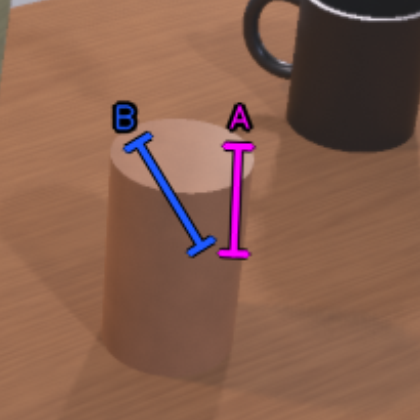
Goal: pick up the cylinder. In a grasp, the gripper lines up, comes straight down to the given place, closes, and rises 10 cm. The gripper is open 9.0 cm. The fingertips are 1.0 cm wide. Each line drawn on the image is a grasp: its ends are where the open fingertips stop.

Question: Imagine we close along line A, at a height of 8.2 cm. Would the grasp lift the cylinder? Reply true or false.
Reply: false
